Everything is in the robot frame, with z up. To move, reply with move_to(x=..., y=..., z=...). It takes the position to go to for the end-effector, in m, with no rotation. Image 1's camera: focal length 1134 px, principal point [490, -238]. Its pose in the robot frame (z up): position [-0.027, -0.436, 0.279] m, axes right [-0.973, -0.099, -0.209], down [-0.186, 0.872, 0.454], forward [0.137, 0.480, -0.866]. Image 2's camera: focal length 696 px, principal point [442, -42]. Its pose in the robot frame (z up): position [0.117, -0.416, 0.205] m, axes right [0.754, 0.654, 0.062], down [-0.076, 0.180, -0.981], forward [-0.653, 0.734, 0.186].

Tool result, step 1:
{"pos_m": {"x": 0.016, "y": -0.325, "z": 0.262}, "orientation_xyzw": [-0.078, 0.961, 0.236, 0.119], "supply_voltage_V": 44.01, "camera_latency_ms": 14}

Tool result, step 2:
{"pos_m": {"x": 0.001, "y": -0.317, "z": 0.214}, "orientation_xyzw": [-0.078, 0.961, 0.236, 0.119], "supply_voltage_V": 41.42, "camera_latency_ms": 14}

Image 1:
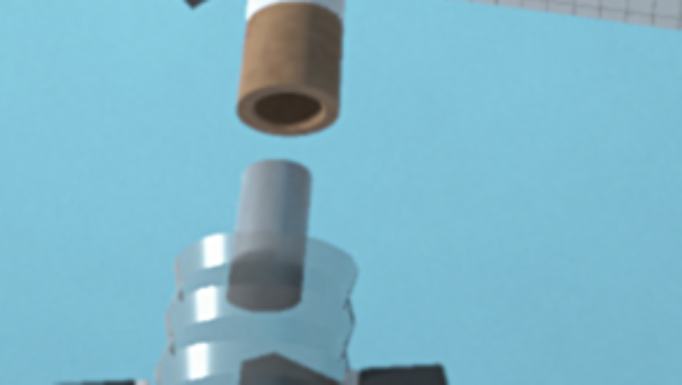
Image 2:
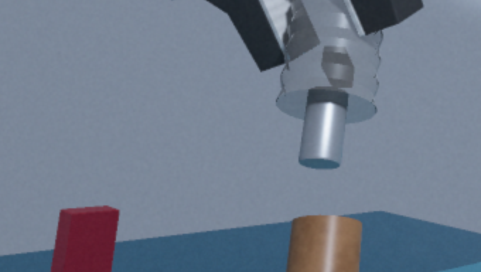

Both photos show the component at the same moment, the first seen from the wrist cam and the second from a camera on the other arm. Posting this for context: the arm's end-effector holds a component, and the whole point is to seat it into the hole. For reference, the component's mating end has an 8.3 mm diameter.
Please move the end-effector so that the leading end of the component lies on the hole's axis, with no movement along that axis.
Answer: move_to(x=0.001, y=-0.314, z=0.213)
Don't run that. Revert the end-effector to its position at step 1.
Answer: move_to(x=0.016, y=-0.325, z=0.262)
